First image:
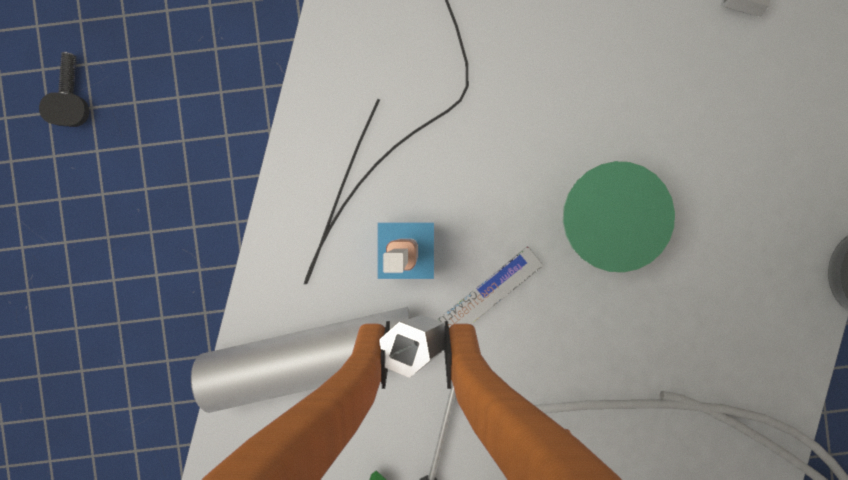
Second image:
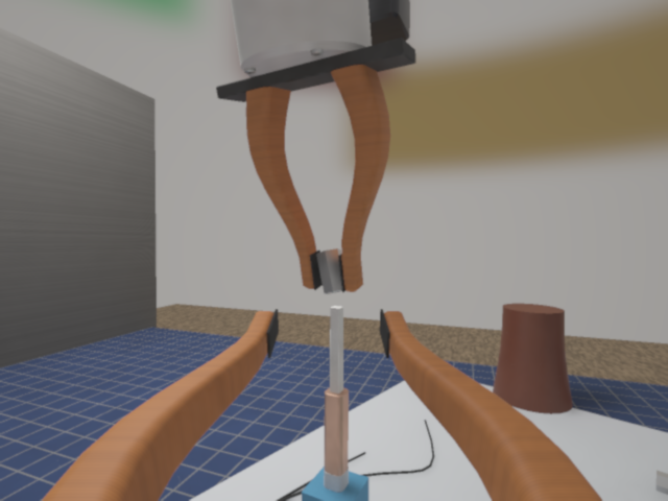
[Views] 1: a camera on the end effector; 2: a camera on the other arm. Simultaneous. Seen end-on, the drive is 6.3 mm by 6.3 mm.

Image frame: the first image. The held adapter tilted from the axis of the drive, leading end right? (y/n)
yes
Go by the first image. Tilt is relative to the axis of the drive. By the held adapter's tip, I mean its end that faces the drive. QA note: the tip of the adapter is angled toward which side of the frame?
Right
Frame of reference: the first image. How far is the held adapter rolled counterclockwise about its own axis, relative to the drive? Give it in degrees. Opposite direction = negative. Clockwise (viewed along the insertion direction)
-18
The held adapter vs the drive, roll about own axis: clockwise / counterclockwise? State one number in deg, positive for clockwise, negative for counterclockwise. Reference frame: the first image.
+18
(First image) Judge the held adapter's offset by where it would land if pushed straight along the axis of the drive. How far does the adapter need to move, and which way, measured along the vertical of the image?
21.7 mm toward the top
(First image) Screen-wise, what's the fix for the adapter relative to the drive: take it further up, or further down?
Take it further up on the screen.
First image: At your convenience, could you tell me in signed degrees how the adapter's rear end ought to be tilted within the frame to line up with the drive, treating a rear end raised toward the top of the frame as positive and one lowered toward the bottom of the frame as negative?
-4°
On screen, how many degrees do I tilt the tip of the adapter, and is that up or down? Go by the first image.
4°, up
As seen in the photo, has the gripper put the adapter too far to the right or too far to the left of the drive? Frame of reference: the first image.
It has put it too far to the right.
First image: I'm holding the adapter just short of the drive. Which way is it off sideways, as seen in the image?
Right.
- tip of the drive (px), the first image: (393, 262)
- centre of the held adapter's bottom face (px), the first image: (426, 337)
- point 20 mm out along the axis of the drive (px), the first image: (388, 267)
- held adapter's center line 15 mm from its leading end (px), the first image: (412, 345)
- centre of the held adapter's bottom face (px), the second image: (336, 292)
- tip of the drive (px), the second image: (336, 307)
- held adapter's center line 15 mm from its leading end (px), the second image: (331, 265)
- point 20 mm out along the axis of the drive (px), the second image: (337, 274)
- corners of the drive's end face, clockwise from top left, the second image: (329, 307), (334, 305), (343, 306), (339, 308)
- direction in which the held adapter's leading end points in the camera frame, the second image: [0.20, 0.97, -0.16]
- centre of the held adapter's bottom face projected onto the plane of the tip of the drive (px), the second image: (336, 315)
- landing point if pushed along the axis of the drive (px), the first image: (426, 329)
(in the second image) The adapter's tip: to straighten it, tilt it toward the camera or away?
Away, by 10°.
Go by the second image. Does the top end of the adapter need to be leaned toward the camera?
Yes
